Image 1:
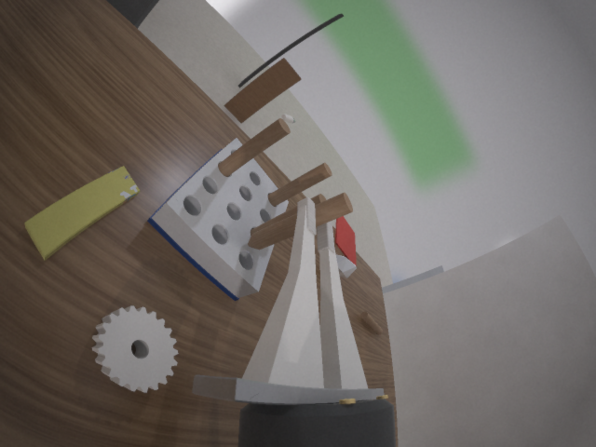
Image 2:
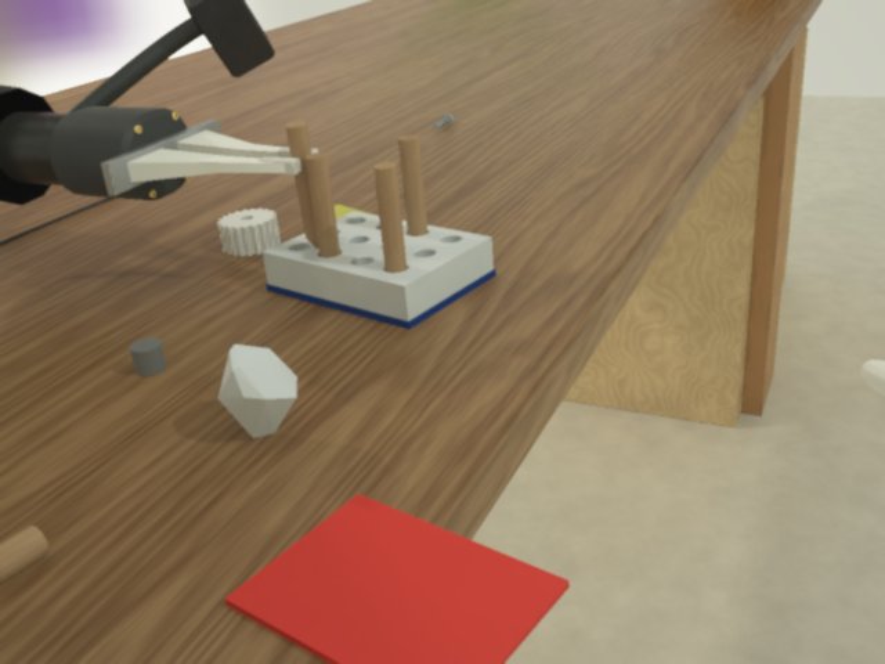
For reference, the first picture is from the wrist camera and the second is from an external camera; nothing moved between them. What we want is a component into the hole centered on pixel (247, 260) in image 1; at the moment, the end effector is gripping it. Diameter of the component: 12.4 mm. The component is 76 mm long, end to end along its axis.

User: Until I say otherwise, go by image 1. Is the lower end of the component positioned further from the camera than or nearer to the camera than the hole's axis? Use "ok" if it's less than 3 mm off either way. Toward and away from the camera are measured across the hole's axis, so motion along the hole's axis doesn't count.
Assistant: Further

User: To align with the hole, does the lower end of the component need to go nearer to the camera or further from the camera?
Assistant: Nearer

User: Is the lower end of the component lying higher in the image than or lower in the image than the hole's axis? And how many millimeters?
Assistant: 9.0 mm higher

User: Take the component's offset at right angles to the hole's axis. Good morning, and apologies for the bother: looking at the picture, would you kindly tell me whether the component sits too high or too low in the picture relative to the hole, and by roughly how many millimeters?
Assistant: Too high, by 9.0 mm

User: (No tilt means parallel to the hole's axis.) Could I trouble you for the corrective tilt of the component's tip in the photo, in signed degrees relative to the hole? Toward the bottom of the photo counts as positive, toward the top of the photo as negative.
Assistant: +2°

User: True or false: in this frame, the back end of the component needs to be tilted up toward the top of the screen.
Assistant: True
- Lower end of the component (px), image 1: x=249, y=244
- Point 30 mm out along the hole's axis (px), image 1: x=281, y=245
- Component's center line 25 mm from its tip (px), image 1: x=277, y=232
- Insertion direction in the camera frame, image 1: [-0.80, 0.39, 0.45]
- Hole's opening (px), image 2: x=299, y=246
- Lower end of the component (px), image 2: x=318, y=247
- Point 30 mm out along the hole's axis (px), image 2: x=292, y=199
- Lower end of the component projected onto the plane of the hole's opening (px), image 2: x=318, y=247
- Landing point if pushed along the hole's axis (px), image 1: x=249, y=244

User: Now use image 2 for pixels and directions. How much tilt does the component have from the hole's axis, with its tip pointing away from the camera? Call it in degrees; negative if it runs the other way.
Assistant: +2

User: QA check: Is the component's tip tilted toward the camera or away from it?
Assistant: The tip is tilted 2° away from the camera.

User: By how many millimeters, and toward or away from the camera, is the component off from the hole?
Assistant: 7.0 mm toward the camera.

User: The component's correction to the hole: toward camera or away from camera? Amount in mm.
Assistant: Away from camera, 7.0 mm.
